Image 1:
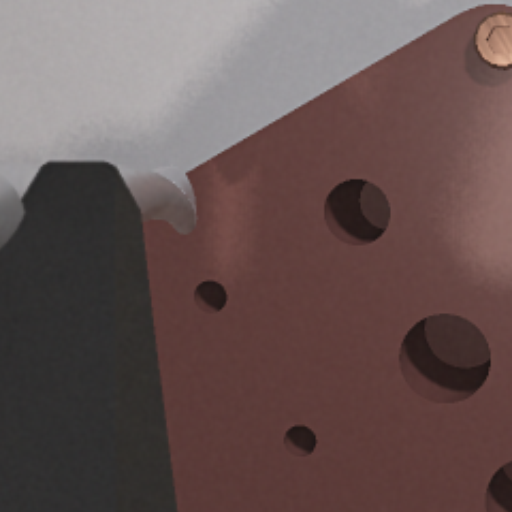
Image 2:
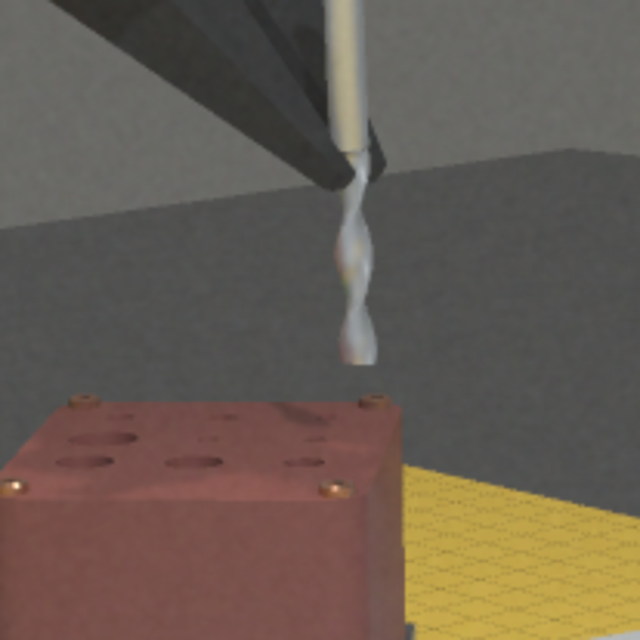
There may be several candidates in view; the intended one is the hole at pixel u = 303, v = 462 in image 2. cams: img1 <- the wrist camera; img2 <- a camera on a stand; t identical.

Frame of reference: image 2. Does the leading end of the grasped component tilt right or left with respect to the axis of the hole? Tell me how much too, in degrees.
1° right
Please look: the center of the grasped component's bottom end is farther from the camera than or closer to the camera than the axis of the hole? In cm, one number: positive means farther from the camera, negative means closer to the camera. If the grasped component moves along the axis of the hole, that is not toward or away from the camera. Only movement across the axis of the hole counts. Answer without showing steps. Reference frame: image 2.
1.02
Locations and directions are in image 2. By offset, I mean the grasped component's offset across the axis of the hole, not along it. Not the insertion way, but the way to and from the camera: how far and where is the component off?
10.2 mm too far from the camera
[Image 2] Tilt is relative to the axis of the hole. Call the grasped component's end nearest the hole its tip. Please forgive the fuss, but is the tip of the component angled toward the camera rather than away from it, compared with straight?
No
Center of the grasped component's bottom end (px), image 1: (178,200)
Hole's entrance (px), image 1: (357,212)
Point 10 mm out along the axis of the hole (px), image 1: (336,219)
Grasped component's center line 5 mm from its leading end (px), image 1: (162,201)
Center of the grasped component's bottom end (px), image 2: (357,362)
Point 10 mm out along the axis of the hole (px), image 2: (302,411)
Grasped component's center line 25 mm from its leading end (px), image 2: (352,235)
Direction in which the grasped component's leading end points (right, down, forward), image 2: [0.07, 0.96, 0.27]
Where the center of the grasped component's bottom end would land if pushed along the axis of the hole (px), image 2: (359,450)
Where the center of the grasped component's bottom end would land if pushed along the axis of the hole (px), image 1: (237,190)
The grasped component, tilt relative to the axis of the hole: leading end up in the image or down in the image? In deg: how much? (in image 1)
1° down
